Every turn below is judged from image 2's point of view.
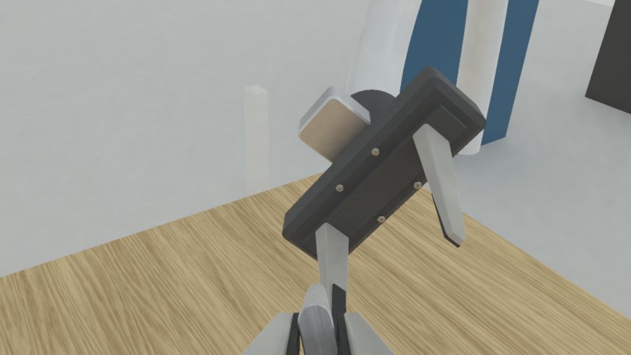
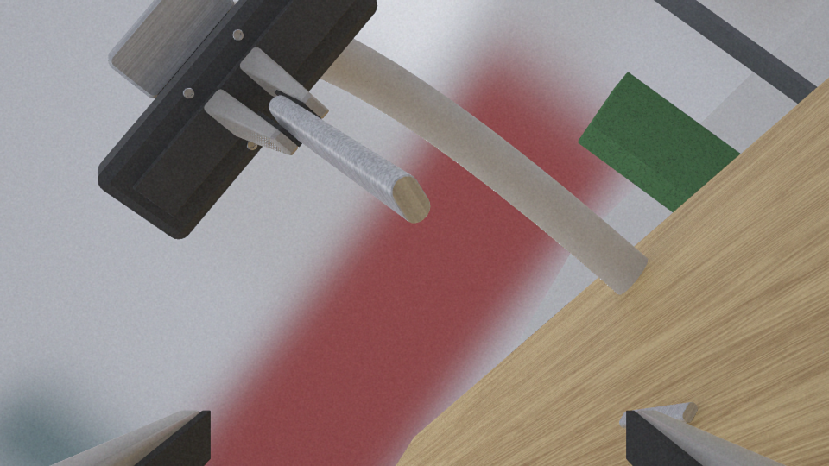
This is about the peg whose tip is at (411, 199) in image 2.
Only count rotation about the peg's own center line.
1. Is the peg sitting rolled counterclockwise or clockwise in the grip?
Clockwise
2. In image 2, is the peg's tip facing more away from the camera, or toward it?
Toward
